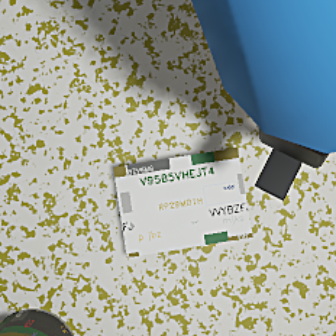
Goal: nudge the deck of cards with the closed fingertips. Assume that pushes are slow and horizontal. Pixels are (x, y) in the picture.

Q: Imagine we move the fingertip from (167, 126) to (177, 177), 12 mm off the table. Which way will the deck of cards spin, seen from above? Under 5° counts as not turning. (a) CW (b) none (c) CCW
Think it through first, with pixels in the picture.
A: In the picture, it goes mostly down.
The center of mass is at (182, 201).
The push's line passes through the center of mass.
Pushing down, through the center of mass, slides it with almost no turn.
Answer: b
